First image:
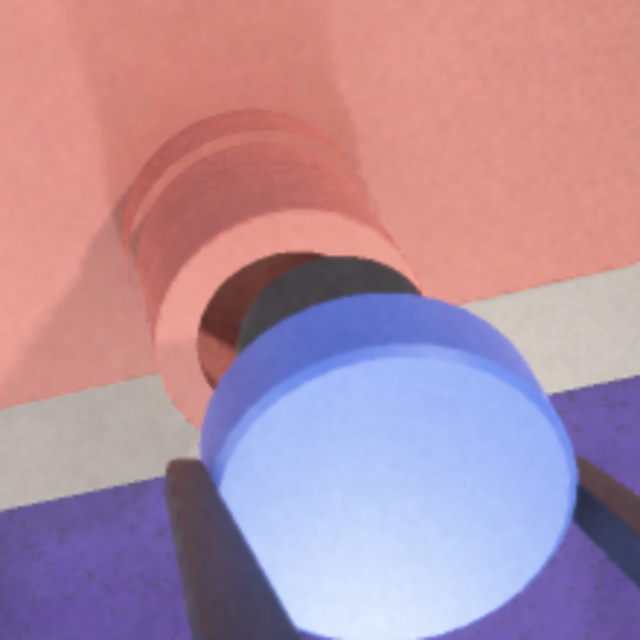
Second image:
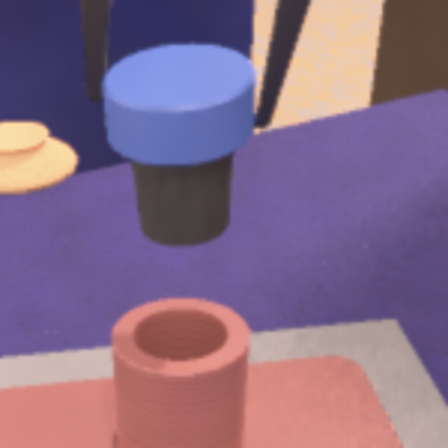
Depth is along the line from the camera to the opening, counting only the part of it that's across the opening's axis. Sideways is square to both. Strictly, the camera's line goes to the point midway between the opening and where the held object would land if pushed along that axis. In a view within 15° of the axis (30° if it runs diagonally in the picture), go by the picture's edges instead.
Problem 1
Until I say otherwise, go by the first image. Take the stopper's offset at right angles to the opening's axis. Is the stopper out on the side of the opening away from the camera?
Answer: No

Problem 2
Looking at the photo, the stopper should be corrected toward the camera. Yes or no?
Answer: No

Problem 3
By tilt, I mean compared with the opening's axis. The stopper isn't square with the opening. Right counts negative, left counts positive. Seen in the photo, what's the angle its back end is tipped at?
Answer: 3.5°

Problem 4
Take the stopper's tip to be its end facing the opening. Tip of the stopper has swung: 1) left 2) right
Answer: 2

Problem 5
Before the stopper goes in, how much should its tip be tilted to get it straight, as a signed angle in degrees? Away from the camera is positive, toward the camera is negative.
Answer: +2.6°

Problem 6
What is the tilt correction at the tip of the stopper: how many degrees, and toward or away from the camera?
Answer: 2.6° away from the camera

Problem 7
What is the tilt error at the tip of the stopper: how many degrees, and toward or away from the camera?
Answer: 2.6° toward the camera

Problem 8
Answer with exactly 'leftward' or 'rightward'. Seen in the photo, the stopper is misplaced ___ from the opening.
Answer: rightward
